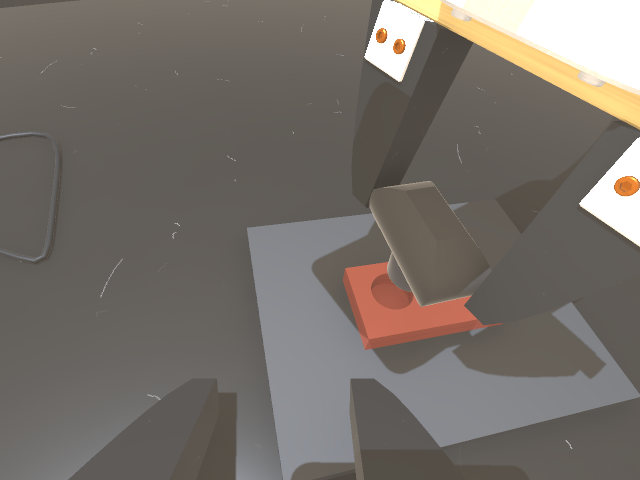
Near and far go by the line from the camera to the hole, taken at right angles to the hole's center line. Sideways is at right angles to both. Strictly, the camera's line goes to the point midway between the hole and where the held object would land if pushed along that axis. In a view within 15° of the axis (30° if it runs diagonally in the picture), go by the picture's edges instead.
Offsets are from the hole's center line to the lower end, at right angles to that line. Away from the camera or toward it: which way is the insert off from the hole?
toward

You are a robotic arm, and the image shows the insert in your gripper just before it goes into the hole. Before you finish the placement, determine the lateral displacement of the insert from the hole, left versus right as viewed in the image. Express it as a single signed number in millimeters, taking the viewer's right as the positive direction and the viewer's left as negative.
+3.7 mm

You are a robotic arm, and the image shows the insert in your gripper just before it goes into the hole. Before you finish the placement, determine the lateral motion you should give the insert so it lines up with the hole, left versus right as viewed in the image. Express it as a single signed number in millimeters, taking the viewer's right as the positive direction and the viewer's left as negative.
-3.7 mm
